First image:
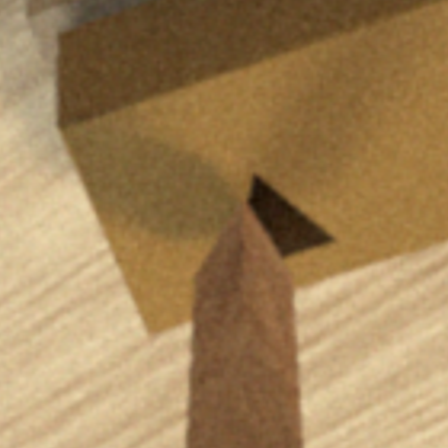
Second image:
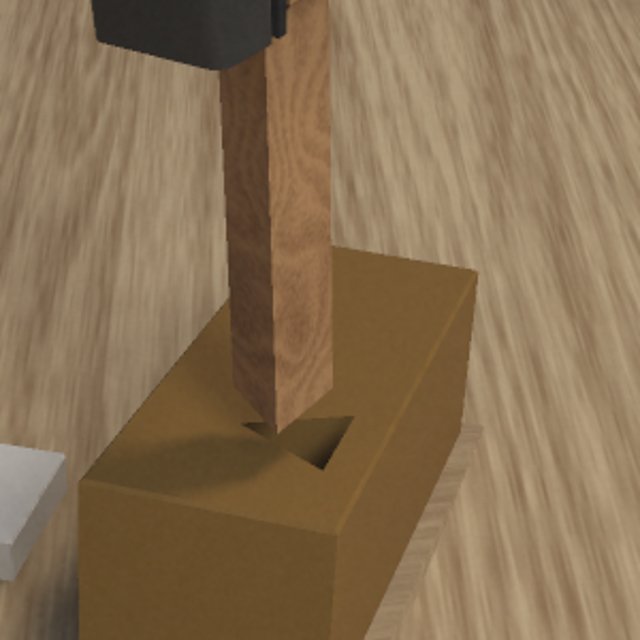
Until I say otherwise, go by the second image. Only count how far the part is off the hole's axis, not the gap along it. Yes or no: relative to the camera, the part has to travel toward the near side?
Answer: No
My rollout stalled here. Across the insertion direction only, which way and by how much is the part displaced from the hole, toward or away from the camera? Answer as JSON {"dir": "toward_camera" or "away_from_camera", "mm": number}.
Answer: {"dir": "toward_camera", "mm": 3.0}
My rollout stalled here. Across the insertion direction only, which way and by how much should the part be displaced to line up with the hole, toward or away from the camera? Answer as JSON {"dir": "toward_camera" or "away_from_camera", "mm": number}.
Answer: {"dir": "away_from_camera", "mm": 3.0}
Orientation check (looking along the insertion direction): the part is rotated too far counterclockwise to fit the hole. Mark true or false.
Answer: False
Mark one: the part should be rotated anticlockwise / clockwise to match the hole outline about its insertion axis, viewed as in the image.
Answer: anticlockwise
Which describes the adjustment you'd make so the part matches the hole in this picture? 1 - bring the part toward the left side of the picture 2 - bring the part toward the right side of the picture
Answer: 2
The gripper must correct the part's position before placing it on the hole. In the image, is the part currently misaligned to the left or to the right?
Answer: To the left
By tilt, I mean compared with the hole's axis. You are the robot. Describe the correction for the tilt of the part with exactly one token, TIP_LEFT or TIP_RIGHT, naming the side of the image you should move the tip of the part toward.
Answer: TIP_LEFT
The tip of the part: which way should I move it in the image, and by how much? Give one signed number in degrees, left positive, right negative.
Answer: 4°
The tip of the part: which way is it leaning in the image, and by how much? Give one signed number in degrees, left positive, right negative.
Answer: -4°
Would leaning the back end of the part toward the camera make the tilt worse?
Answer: Yes
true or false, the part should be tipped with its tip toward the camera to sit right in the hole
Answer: true
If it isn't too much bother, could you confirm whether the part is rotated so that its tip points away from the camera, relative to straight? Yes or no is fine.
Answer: Yes
